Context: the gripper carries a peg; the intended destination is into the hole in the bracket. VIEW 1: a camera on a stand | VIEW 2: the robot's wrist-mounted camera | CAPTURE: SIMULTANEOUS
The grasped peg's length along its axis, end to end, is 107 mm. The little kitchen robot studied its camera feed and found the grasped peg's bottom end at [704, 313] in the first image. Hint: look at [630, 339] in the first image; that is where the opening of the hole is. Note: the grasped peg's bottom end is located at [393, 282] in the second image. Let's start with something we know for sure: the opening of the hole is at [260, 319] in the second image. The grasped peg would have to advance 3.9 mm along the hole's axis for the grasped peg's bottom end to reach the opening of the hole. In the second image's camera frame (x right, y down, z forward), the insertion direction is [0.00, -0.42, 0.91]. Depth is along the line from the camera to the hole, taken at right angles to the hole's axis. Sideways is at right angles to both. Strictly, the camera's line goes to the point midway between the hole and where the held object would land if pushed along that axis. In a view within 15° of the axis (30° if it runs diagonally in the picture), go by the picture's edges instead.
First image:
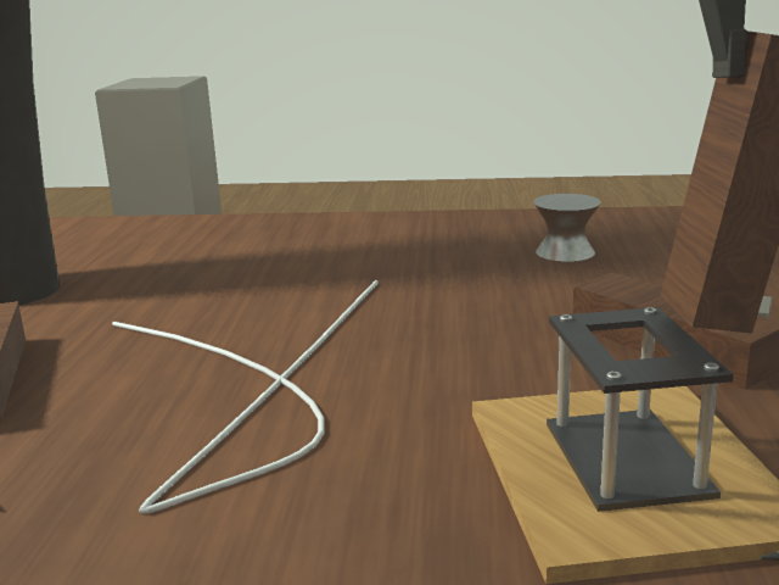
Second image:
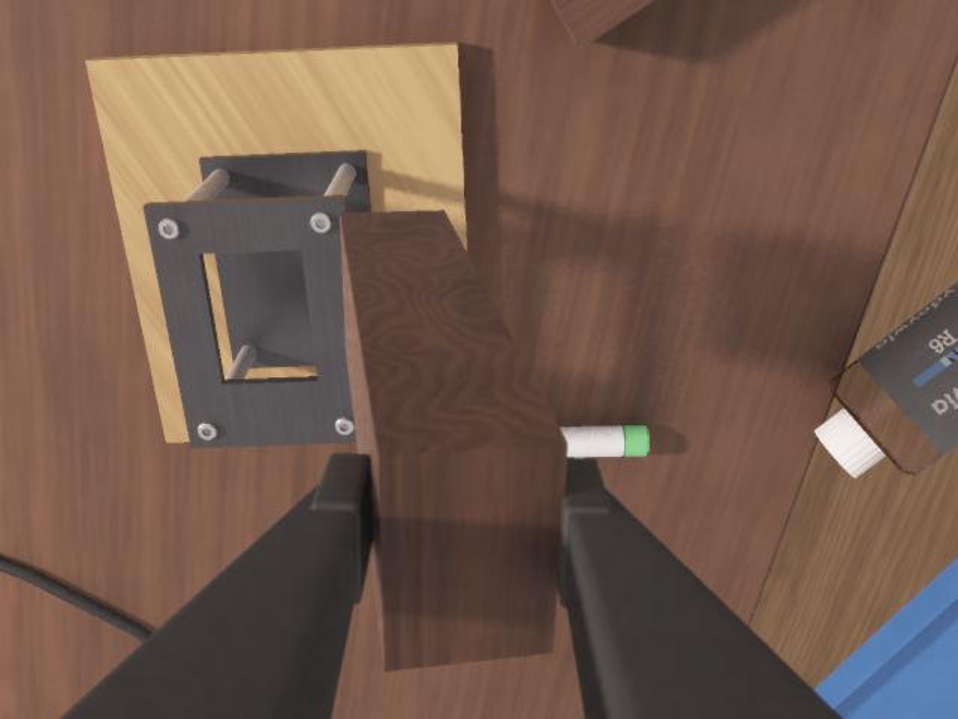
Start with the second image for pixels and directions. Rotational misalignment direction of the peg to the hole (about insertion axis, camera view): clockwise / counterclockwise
clockwise
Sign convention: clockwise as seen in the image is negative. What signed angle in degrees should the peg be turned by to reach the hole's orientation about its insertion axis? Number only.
3
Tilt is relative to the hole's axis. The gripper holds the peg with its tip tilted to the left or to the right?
The tip is tilted to the left.
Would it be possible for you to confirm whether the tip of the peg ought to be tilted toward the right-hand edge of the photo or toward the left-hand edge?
It ought to be tilted toward the right-hand edge.
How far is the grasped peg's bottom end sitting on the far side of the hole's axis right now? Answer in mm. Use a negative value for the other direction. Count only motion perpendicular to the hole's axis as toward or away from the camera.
-23.8
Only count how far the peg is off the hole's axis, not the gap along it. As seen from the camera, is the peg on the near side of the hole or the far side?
near
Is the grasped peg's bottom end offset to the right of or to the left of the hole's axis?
right
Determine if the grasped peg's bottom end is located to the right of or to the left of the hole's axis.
right
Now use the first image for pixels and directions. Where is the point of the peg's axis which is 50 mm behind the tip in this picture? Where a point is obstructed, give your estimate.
[737, 191]
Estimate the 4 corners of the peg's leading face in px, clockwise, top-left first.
[660, 295], [715, 301], [752, 333], [692, 327]
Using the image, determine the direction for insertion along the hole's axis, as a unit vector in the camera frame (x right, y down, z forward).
[0.04, 0.94, 0.35]
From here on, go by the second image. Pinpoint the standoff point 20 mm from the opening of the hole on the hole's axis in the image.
[241, 354]
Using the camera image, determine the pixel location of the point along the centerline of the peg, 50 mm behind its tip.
[419, 374]
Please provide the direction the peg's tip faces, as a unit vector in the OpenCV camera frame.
[-0.17, -0.42, 0.89]
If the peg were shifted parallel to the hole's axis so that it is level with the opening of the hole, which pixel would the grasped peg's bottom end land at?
[395, 276]
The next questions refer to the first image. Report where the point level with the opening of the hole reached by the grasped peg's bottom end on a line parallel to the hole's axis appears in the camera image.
[703, 322]
